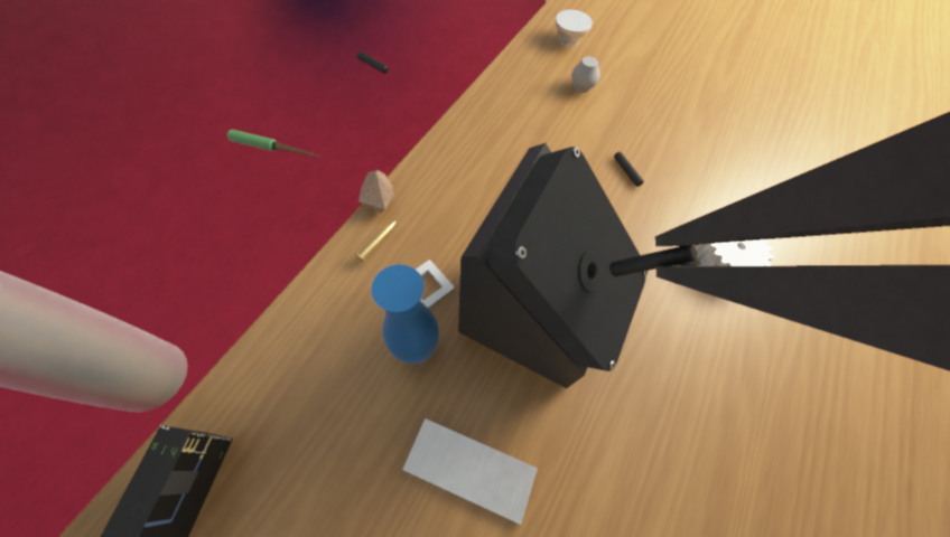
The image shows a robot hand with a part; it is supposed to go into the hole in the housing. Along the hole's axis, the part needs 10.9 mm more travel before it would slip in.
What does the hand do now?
Swing the part's tail end 11 degrees down in the image, pivoting on its leading end. Move the part 0.9 mm down in the image and 1.1 mm toward the camera. Then push it straight in.

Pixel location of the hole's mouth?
(592, 271)

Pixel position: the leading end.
(612, 269)

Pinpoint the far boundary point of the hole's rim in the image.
(596, 271)

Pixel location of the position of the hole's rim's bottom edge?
(592, 279)

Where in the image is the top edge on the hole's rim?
(592, 263)

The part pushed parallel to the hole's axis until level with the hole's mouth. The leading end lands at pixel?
(593, 269)
